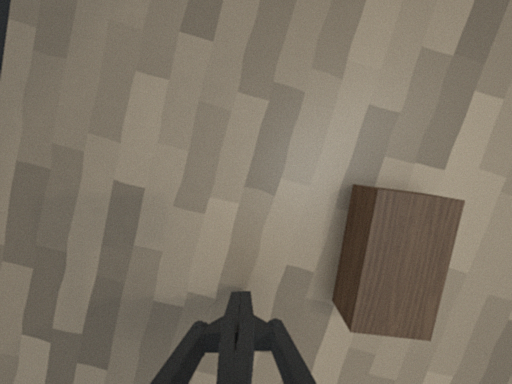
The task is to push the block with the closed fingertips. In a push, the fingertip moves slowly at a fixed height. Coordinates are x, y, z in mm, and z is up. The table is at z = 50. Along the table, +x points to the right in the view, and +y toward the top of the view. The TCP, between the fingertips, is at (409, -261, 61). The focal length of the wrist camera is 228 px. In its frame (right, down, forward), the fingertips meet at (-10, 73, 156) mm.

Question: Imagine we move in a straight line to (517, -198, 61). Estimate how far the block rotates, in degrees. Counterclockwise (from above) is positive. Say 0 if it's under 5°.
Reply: -38

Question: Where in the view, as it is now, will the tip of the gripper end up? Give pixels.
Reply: (405, 208)

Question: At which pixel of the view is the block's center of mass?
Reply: (389, 257)

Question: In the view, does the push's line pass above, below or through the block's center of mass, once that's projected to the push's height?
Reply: Above it

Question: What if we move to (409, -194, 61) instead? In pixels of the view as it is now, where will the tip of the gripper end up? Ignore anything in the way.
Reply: (240, 202)
